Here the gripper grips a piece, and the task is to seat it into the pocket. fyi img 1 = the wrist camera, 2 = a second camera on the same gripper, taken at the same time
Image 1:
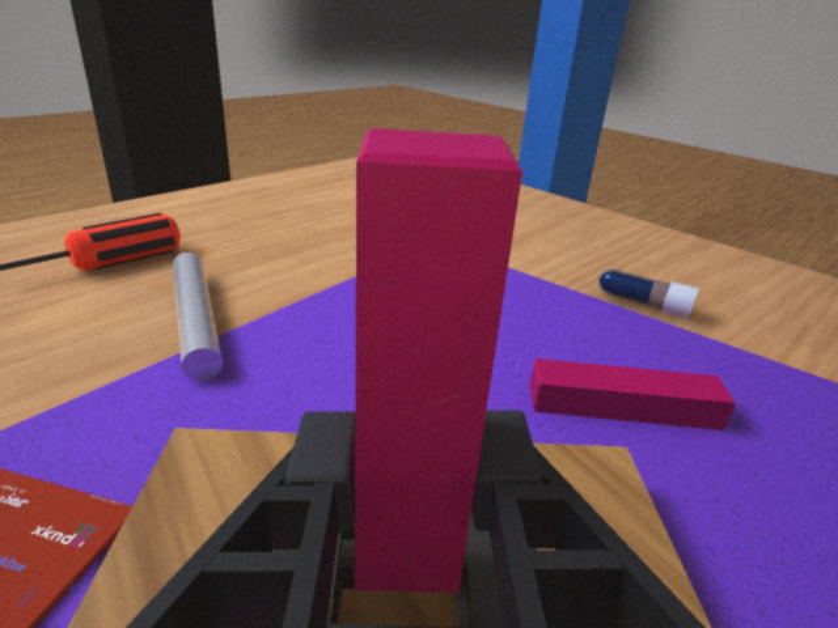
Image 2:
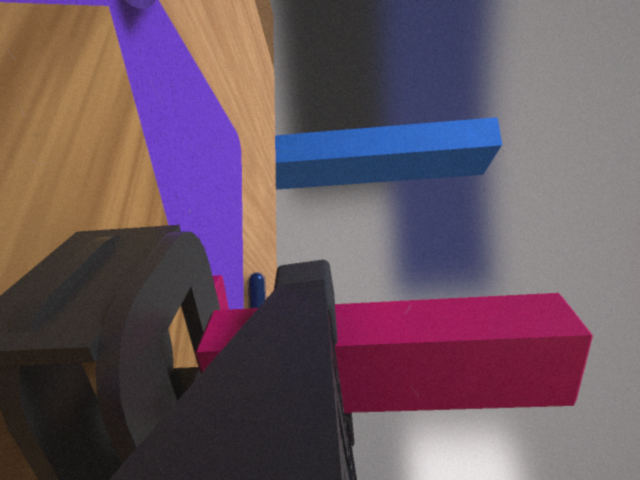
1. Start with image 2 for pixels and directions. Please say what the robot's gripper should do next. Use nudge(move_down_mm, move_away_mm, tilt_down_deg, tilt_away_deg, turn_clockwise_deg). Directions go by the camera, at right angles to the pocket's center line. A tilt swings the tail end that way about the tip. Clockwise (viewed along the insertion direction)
nudge(-0.9, 0.2, 0, 0, 0)
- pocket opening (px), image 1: (402, 573)
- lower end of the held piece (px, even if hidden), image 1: (406, 560)
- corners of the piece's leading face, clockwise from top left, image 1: (364, 532), (449, 535), (452, 591), (360, 588)
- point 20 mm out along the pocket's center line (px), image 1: (408, 496)
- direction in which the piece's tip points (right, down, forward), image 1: [-0.06, 0.86, 0.51]
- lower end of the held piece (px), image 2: (210, 362)
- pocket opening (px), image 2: (190, 359)
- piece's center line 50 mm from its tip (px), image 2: (448, 352)
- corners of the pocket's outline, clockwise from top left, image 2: (191, 285), (213, 368), (189, 437), (158, 346)
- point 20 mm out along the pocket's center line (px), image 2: (281, 355)
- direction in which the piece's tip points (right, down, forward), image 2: [-0.99, 0.06, 0.08]
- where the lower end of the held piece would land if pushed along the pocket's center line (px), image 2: (189, 363)
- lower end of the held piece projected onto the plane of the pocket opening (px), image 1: (405, 577)
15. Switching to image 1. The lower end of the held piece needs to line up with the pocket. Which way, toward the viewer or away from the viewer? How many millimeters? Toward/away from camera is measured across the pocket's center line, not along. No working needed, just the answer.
away, 0.7 mm
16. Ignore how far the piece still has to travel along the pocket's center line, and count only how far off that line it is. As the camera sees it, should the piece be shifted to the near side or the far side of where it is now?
the far side
